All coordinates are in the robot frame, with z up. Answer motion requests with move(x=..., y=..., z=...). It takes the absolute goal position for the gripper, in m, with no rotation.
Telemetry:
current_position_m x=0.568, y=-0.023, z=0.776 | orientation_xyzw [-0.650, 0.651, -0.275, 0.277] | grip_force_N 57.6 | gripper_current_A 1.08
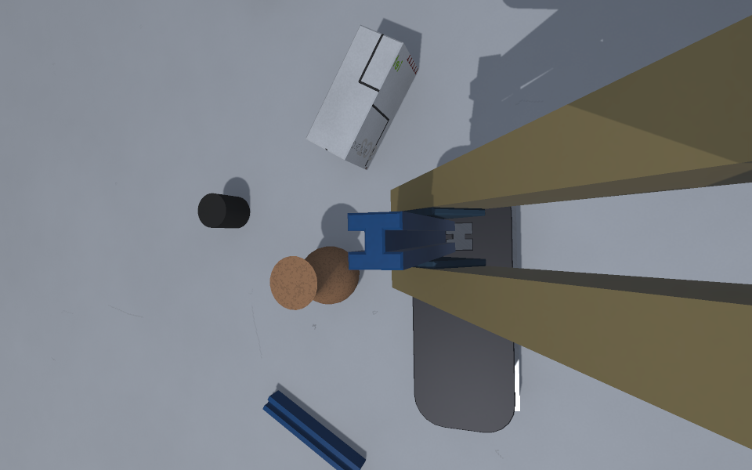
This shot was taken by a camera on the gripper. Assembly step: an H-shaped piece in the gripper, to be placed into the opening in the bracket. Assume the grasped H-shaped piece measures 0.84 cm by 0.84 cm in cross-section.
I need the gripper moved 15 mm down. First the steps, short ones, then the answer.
Now at x=0.568, y=-0.023, z=0.776
Move by x=0.000, y=0.000, z=-0.015
x: 0.568 + 0.000 = 0.568
y: -0.023 + 0.000 = -0.023
z: 0.776 - 0.015 = 0.761
So: move(x=0.568, y=-0.023, z=0.761)
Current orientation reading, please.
[-0.650, 0.651, -0.275, 0.277]
